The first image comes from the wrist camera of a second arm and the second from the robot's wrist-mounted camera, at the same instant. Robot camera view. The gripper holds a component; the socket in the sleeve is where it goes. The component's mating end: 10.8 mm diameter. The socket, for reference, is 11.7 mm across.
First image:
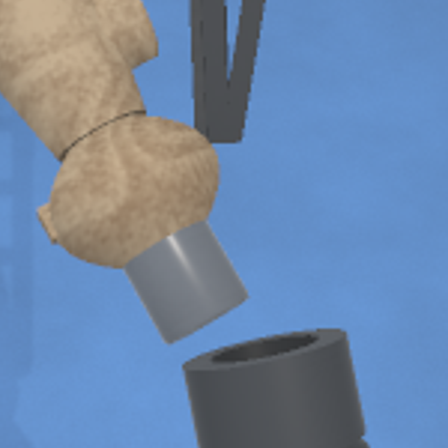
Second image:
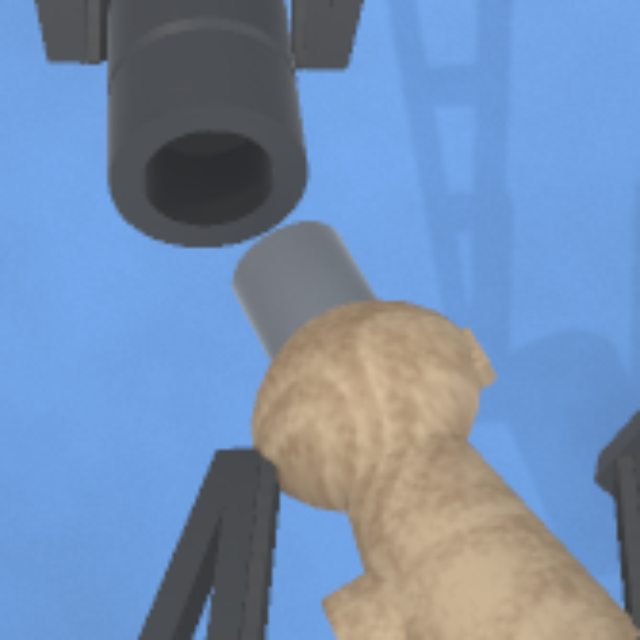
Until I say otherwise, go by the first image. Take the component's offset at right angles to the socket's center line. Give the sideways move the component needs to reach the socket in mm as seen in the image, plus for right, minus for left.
+5.3 mm
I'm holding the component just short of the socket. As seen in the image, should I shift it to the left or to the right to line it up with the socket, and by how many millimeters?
To the right, 5.3 mm
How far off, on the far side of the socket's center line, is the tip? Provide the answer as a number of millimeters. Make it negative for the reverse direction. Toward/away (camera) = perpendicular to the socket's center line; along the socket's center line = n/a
8.7
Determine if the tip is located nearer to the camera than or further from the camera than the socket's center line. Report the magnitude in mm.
8.7 mm further
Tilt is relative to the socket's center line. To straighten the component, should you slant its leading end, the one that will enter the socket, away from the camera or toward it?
away
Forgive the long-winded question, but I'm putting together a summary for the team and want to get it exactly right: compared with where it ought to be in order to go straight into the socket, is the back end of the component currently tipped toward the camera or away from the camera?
Away
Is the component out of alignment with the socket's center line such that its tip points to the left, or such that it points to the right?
Right
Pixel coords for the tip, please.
(208, 321)
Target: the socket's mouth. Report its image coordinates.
(264, 348)
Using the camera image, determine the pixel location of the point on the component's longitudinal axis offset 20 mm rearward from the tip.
(120, 167)
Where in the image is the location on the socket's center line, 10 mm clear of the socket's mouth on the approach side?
(246, 255)
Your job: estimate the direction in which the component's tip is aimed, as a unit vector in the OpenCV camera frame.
[0.51, 0.85, -0.14]
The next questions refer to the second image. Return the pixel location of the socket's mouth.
(209, 179)
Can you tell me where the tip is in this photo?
(285, 260)
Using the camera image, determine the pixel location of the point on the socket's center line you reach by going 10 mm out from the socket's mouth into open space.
(215, 262)
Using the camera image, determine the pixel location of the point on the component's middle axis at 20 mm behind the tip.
(384, 436)
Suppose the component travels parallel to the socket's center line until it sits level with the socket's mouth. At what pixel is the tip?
(282, 236)
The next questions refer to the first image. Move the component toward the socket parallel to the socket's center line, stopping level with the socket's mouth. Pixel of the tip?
(214, 347)
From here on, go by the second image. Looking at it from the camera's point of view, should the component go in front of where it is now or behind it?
front
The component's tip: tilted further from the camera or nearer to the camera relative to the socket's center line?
Nearer
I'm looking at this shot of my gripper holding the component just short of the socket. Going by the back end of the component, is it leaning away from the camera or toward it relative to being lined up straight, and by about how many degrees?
Away from the camera, 8°
